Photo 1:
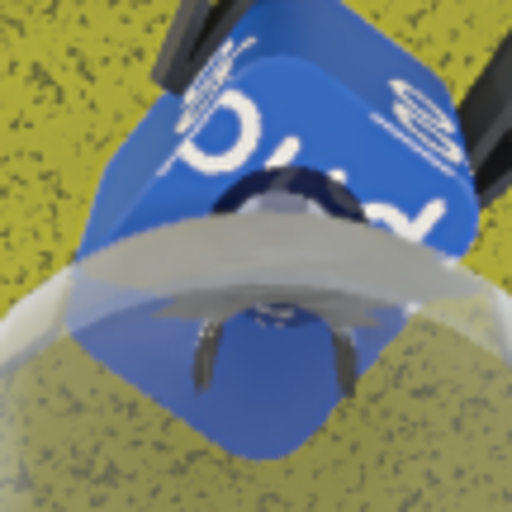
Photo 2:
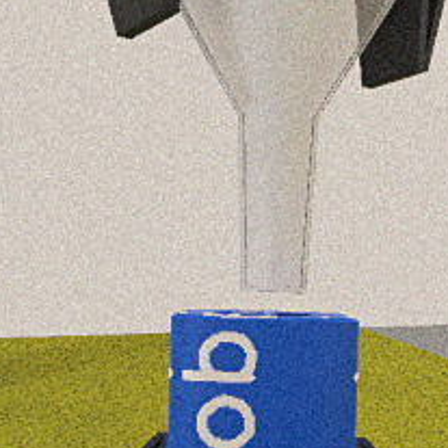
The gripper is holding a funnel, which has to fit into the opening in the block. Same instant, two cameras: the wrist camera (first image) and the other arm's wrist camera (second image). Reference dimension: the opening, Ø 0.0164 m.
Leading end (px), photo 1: (280, 245)
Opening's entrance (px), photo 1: (288, 246)
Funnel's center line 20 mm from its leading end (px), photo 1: (277, 330)
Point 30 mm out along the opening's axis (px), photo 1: (284, 381)
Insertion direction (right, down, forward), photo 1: [-0.02, -0.22, 0.98]
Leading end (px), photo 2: (273, 291)
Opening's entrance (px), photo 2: (263, 313)
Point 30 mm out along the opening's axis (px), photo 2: (269, 127)
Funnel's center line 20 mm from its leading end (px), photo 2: (277, 167)
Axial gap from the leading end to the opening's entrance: 4 mm
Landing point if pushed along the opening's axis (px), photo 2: (272, 314)
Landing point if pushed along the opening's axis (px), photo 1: (281, 232)
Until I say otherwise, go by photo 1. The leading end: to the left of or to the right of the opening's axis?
Left
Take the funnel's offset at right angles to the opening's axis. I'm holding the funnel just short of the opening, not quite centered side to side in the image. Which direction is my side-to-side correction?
Rightward.
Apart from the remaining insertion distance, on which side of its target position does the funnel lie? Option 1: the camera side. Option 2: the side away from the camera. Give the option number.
1
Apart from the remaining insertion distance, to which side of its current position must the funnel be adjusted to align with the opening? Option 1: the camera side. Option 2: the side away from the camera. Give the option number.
2
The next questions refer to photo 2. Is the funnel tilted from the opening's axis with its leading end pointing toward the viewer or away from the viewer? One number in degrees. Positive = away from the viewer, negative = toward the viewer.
+0.3
